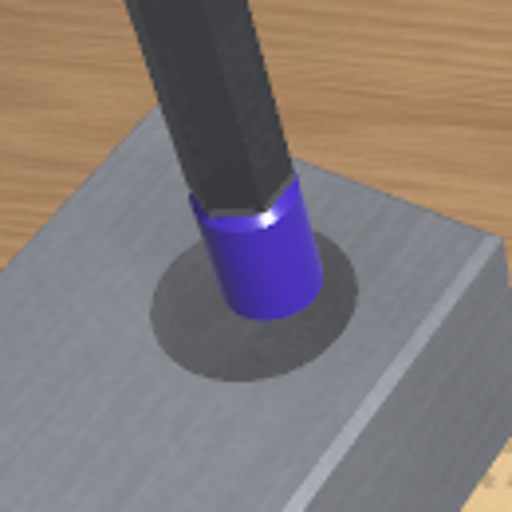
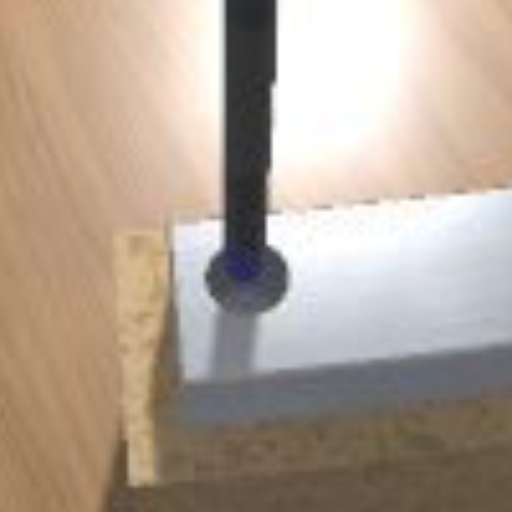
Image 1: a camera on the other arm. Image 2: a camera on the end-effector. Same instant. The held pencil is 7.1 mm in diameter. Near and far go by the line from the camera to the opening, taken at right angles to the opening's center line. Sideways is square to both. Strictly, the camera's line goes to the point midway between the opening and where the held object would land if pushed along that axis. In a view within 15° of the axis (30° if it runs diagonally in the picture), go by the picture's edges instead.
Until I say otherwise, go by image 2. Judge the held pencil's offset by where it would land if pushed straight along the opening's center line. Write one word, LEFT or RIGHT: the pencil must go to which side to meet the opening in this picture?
RIGHT
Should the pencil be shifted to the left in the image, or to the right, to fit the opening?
It should be shifted to the right.
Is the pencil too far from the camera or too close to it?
Too far from the camera, by 1.5 mm.
